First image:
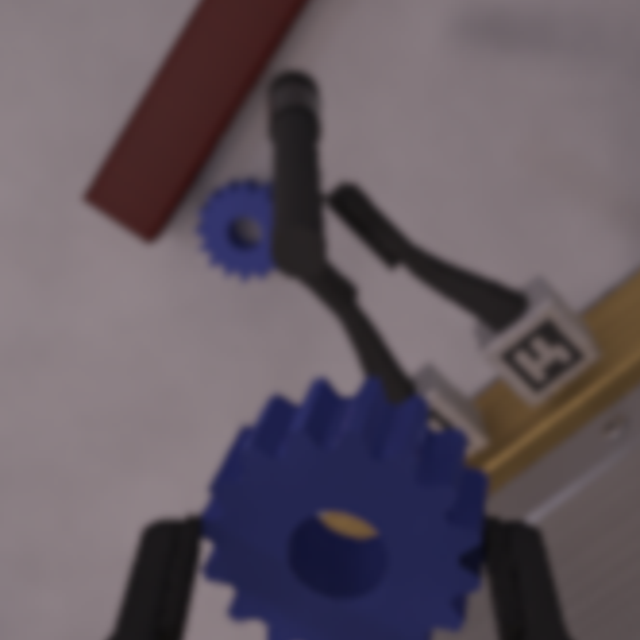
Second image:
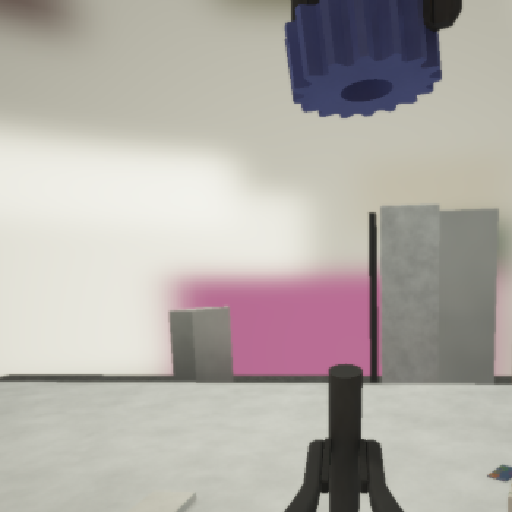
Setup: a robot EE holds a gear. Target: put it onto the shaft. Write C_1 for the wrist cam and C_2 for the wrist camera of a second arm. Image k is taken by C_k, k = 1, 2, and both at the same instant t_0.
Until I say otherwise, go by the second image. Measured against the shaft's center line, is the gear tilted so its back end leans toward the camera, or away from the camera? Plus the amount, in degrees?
11° away
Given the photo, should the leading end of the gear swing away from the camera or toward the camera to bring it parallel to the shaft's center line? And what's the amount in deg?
11° away
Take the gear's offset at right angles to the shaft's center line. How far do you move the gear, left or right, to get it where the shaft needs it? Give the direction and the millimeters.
3.9 mm left
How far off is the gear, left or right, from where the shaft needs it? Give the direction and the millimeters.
3.9 mm right
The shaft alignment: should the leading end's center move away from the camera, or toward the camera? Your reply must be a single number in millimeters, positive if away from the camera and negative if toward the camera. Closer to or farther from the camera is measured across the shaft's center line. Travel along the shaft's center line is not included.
+4.0
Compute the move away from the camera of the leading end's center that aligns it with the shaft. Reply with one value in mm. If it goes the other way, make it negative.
+4.0
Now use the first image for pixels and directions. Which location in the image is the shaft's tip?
(299, 254)
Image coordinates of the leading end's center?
(356, 496)
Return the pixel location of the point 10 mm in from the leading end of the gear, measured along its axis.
(339, 548)
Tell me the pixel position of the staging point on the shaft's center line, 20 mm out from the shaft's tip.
(300, 311)
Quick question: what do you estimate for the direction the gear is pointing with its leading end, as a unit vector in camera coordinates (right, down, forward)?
[0.15, -0.41, 0.90]
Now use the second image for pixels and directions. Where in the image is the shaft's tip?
(345, 370)
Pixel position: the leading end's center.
(366, 91)
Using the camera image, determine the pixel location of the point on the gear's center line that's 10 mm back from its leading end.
(360, 37)
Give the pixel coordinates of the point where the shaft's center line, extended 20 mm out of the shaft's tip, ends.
(346, 297)
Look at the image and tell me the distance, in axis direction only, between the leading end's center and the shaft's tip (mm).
64.5
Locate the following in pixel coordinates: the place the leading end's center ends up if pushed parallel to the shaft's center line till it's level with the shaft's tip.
(360, 377)
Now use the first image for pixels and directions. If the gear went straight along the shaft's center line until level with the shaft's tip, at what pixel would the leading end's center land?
(333, 255)
